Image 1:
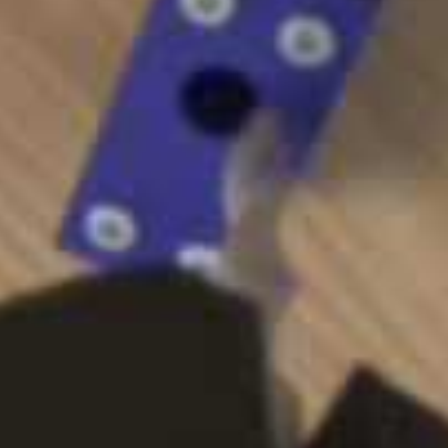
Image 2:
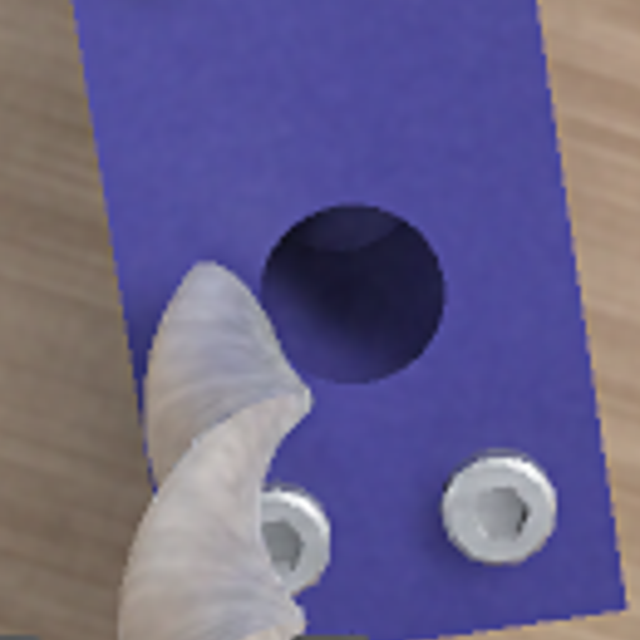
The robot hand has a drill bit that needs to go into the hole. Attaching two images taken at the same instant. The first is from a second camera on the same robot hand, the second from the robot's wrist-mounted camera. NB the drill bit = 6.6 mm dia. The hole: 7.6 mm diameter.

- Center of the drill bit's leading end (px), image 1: (265, 140)
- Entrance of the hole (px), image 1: (219, 102)
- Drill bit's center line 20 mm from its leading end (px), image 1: (260, 251)
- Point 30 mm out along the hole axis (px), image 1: (157, 303)
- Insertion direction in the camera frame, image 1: [0.16, -0.42, 0.89]
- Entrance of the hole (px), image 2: (352, 294)
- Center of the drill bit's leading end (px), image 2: (233, 330)
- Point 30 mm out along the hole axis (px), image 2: (386, 573)
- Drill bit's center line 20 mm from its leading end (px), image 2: (214, 586)
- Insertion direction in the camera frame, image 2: [0.00, -0.13, 0.99]
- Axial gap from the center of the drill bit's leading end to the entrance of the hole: 2.8 mm
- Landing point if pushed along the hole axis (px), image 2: (233, 309)
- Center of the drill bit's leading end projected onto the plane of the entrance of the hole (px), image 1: (269, 124)
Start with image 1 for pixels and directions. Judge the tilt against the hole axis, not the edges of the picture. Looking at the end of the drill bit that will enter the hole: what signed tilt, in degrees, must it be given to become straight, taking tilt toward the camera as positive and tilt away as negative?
7°
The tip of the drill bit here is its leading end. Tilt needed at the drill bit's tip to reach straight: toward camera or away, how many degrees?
Toward, 7°
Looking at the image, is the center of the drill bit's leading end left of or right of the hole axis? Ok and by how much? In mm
Right, 4.9 mm
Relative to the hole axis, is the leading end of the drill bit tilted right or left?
Left
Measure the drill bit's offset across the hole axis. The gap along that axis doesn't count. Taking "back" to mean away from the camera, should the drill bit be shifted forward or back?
forward
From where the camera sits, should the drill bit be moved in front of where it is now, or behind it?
in front
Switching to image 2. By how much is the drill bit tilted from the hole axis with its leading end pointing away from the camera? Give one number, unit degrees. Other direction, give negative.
-8
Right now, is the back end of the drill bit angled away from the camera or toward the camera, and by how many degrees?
Away from the camera, 8 degrees
